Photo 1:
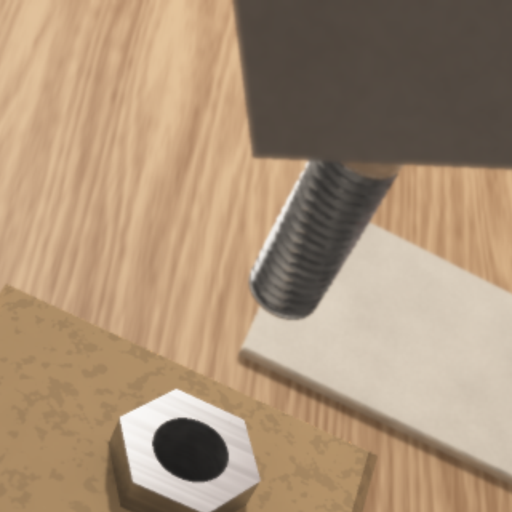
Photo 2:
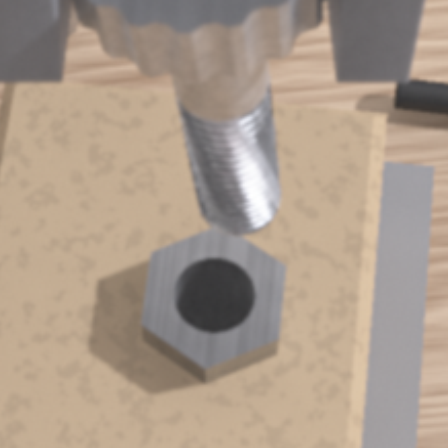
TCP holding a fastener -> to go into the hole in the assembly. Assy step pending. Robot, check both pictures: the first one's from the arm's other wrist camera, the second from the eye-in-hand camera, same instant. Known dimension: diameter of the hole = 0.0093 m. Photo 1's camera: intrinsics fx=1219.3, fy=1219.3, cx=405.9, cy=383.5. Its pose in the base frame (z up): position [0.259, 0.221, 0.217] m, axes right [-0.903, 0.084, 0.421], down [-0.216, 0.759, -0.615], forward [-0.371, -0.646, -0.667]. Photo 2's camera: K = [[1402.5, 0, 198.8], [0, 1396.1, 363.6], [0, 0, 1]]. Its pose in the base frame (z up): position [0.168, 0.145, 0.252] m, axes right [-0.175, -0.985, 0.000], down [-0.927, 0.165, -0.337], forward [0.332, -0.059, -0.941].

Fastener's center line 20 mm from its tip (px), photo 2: (223, 91)
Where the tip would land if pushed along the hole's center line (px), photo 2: (233, 304)
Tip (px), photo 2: (239, 200)
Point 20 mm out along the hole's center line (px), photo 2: (216, 217)
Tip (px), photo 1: (282, 291)
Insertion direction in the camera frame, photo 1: [-0.42, 0.61, 0.67]
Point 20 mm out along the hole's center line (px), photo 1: (248, 340)
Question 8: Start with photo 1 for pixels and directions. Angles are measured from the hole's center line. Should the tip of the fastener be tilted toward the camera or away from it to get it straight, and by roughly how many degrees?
Toward the camera, 5°
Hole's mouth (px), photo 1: (191, 449)
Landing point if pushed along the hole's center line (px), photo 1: (204, 439)
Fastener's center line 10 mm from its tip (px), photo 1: (317, 230)
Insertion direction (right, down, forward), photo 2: [0.00, 0.34, 0.94]
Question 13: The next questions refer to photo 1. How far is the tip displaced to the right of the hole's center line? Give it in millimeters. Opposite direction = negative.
0.8
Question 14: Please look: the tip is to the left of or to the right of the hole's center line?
Right
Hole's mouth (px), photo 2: (214, 294)
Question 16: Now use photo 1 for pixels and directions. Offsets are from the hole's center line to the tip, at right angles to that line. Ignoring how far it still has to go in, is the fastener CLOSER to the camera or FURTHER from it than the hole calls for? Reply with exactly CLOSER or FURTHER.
FURTHER
